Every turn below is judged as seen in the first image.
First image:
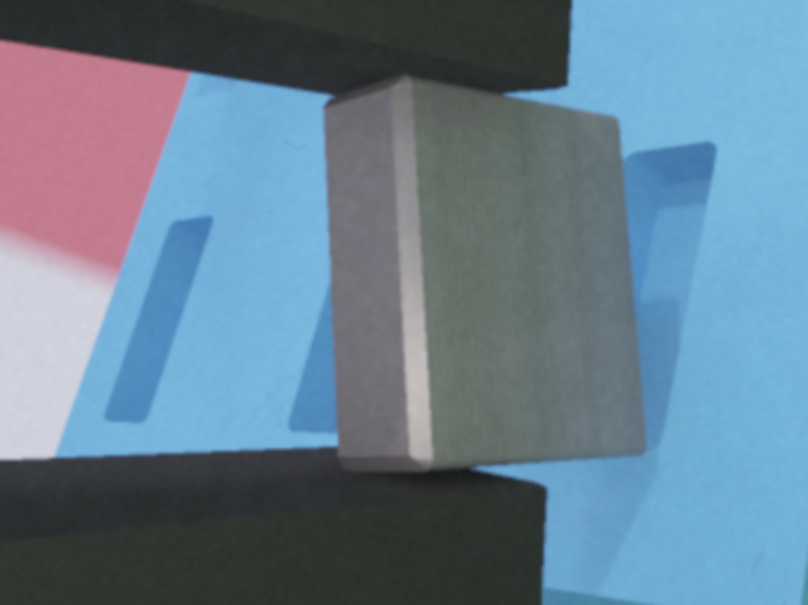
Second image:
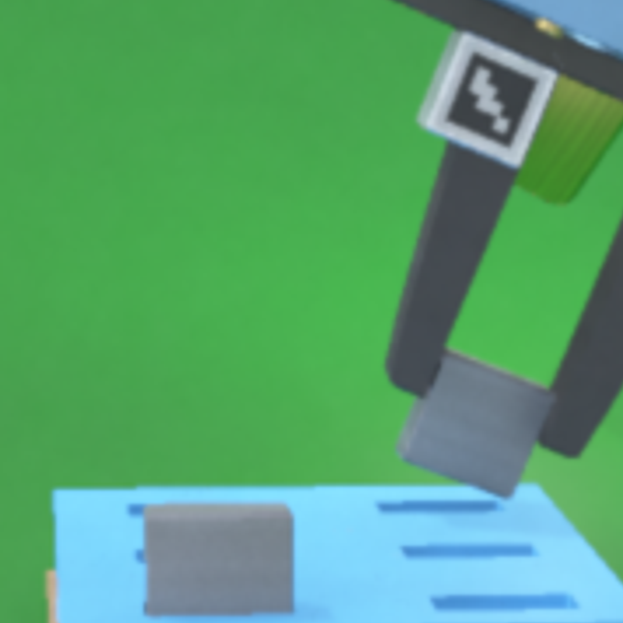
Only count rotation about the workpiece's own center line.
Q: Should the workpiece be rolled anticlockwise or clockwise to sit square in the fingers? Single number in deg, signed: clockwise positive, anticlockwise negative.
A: 9

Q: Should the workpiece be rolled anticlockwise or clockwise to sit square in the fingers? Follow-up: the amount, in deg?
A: 9 degrees clockwise
